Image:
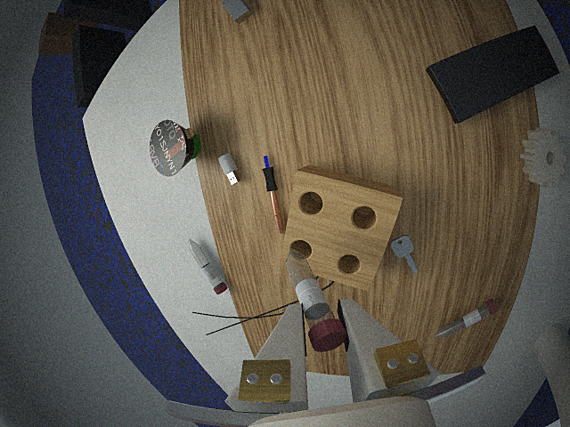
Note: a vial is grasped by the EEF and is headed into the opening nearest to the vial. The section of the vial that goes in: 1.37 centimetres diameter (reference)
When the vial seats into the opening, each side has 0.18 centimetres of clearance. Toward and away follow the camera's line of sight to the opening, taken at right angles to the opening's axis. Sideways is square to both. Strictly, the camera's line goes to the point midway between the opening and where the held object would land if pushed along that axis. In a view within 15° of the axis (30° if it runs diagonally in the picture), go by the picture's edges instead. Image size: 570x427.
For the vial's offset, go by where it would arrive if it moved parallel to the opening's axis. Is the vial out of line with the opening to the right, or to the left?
left
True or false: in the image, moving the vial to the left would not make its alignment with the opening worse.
False
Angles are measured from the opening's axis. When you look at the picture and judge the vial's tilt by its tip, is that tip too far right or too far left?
The tip is too far left.
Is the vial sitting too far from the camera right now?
No
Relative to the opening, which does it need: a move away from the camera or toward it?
away
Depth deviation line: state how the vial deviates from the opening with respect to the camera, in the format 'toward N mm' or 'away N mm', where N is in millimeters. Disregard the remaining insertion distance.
toward 9 mm
